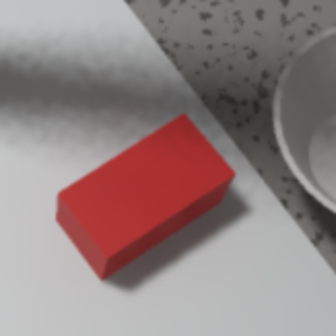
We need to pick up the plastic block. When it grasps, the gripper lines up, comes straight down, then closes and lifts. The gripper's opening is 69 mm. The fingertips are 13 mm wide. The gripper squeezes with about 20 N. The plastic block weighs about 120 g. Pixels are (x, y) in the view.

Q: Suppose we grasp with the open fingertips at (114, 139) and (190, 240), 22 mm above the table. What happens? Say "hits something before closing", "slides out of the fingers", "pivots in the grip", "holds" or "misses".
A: holds
